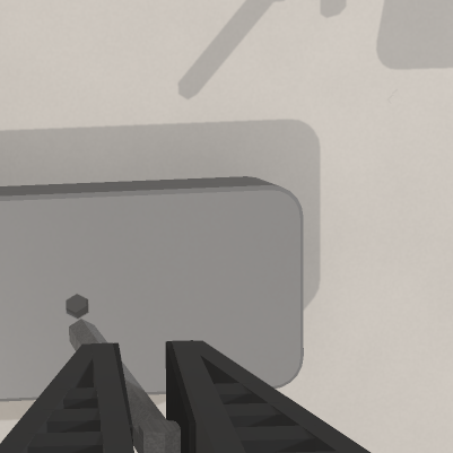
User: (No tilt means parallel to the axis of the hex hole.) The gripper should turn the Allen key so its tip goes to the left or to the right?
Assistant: So the tip goes to the right.
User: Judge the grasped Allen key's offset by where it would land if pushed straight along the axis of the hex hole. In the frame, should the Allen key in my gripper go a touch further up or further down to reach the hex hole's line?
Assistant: down
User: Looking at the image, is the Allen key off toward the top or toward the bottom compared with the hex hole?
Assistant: It's off toward the top of the image.
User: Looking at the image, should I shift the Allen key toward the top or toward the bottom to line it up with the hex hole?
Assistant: Shift it toward the bottom of the image.
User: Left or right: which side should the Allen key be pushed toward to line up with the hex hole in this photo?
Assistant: right
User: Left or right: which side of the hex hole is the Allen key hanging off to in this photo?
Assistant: left
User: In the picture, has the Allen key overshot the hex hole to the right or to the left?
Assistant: It has overshot to the left.
